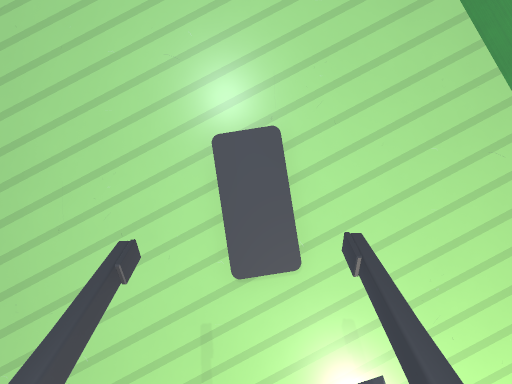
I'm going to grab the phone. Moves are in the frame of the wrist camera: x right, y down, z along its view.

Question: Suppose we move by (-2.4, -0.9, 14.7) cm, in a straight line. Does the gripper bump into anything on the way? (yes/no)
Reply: yes

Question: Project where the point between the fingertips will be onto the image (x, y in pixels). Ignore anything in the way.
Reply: (226, 209)

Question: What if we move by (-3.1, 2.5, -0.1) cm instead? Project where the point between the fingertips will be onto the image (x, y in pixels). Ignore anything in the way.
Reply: (180, 294)

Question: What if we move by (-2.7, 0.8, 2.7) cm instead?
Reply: (197, 249)

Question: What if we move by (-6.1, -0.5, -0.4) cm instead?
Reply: (116, 235)

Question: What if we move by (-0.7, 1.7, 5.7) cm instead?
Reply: (235, 252)

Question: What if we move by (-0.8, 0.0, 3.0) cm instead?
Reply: (230, 235)

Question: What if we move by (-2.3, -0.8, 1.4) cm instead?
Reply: (200, 225)

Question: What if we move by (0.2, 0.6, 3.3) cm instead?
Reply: (246, 243)
